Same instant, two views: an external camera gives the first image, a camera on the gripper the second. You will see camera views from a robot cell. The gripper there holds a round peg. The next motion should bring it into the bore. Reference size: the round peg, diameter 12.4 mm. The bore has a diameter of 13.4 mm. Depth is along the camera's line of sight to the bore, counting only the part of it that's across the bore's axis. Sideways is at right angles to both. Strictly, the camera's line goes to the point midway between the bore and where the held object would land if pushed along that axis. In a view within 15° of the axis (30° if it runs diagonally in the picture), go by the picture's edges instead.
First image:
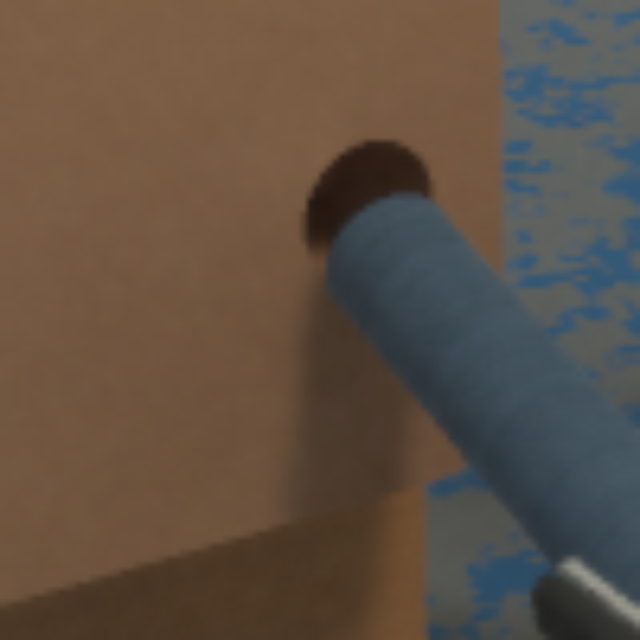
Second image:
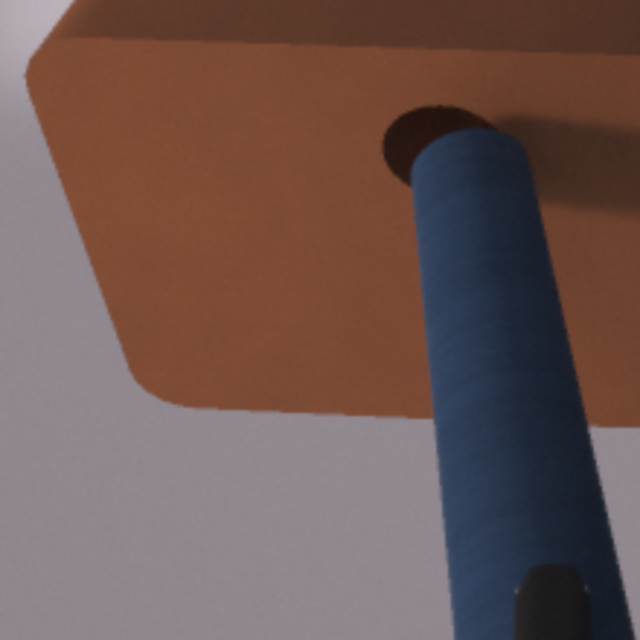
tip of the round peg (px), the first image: (380, 246)
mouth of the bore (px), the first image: (368, 211)
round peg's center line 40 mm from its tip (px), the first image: (607, 513)
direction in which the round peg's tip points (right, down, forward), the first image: [-0.47, -0.43, 0.77]
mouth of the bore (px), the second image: (444, 153)
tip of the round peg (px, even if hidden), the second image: (469, 162)
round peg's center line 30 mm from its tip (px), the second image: (511, 430)
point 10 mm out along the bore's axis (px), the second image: (431, 224)
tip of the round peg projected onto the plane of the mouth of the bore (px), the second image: (471, 152)
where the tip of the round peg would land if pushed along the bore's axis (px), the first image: (371, 240)
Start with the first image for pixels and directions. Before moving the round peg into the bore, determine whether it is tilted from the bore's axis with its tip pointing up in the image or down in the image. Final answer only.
up
